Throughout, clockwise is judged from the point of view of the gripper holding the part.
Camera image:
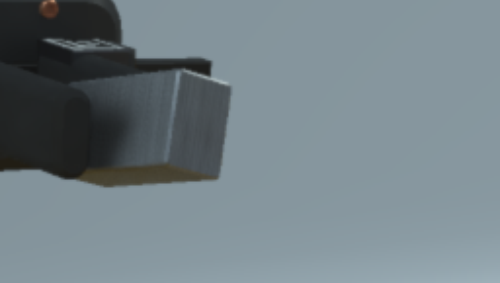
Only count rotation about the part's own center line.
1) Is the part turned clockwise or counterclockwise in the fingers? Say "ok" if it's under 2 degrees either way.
counterclockwise

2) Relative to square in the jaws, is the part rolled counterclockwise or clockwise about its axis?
counterclockwise
